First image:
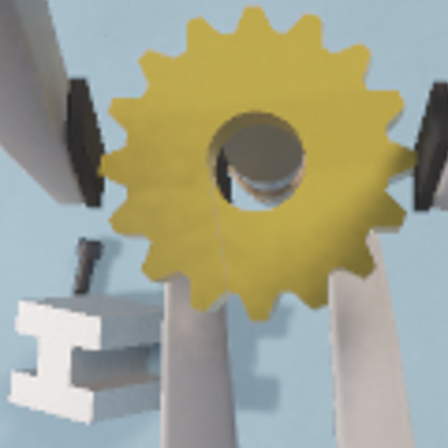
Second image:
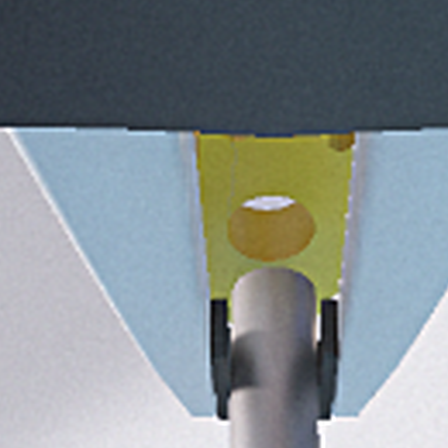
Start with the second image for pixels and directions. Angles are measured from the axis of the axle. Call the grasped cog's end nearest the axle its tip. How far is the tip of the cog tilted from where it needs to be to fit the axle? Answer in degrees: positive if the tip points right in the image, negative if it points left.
+2°

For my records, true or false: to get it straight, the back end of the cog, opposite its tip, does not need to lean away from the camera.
True

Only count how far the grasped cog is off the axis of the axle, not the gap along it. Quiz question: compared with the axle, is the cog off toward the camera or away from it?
Toward it

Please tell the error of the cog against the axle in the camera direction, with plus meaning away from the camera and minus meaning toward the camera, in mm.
-3.7 mm

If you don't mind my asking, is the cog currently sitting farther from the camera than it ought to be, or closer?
closer
